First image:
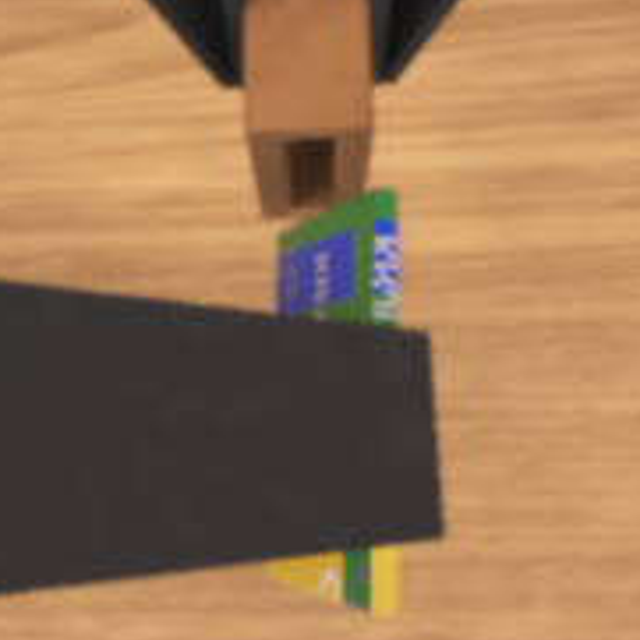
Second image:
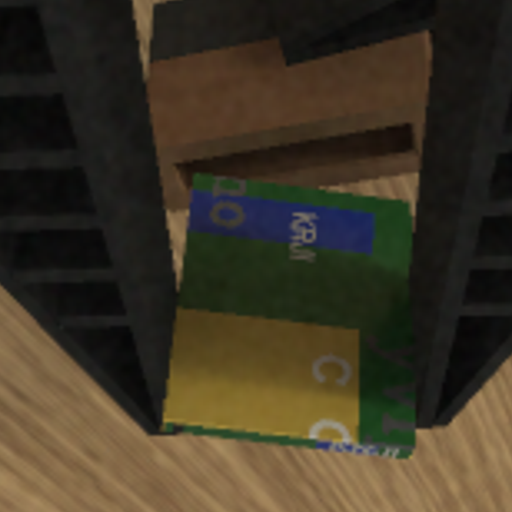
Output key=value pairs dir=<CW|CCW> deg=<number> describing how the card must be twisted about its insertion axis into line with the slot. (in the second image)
dir=CCW deg=21
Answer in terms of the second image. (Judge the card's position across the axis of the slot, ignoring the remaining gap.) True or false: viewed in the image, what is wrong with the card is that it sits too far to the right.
True
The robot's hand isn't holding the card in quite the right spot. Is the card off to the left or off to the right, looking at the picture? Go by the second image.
It's off to the right.
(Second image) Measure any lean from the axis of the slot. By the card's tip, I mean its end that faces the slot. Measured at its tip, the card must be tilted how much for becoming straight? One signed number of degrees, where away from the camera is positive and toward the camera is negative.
-2°
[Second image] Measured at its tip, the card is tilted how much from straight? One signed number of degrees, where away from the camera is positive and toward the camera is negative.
+2°
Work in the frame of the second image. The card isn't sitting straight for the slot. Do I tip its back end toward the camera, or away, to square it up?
Away
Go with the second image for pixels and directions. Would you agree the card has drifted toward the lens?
No
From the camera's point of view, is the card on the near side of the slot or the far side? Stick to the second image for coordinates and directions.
The far side.
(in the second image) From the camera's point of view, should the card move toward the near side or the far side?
Toward the near side.
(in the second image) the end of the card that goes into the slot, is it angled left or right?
right
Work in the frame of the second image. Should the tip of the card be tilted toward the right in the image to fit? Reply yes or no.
no
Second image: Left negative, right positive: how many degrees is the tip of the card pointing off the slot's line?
3°
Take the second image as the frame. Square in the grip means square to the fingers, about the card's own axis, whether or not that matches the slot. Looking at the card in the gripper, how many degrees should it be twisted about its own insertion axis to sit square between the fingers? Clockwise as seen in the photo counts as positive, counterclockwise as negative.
-9°
